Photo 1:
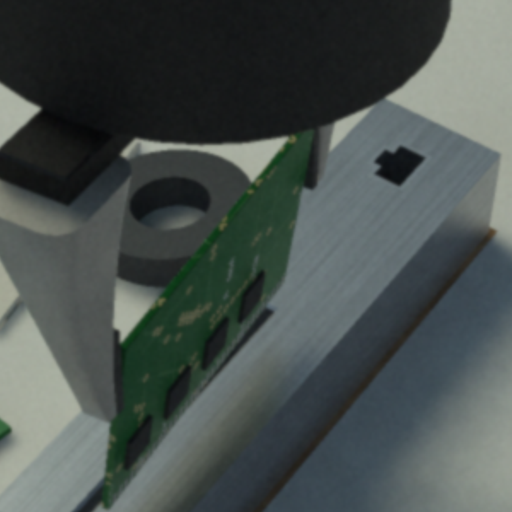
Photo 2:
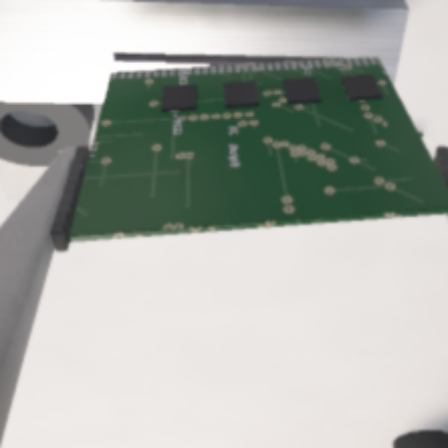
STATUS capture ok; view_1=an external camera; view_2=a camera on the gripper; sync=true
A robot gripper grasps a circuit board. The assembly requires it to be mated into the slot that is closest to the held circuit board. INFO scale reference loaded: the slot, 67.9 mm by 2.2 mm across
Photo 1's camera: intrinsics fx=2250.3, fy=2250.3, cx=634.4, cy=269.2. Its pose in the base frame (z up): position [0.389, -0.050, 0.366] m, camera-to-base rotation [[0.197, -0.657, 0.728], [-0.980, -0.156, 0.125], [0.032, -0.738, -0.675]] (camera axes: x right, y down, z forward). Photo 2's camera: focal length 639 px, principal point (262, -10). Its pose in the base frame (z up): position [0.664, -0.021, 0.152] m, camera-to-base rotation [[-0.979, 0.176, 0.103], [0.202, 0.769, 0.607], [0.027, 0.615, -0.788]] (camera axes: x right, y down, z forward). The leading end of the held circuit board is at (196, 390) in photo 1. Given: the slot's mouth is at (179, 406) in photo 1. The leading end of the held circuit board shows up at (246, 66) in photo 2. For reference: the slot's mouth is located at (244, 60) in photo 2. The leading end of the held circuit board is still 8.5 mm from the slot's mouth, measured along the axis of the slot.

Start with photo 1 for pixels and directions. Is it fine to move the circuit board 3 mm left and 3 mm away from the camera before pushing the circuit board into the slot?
No. Tilt the circuit board's rear end 3.8 degrees left and 6.0 degrees away from the camera, pivoting on its leading end. Roll it 3.3 degrees clockwise, as seen from its rear end. Then make that move, and slide it straight in.
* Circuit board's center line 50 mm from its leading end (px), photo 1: (220, 240)
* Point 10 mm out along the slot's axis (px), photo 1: (180, 375)
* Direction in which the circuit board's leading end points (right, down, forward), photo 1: [-0.24, 0.60, 0.77]
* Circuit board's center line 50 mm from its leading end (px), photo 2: (266, 205)
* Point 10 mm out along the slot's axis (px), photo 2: (244, 83)
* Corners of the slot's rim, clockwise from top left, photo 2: (117, 53), (368, 59), (367, 66), (117, 60)
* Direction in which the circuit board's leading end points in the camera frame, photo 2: [-0.09, -0.39, 0.91]
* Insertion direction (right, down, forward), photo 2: [-0.04, -0.49, 0.87]
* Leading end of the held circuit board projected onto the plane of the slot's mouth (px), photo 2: (246, 46)
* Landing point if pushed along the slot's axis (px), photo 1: (196, 416)
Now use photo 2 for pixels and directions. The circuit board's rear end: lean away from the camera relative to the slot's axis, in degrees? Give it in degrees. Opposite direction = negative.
-6.3
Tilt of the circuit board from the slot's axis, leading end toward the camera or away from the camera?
Away
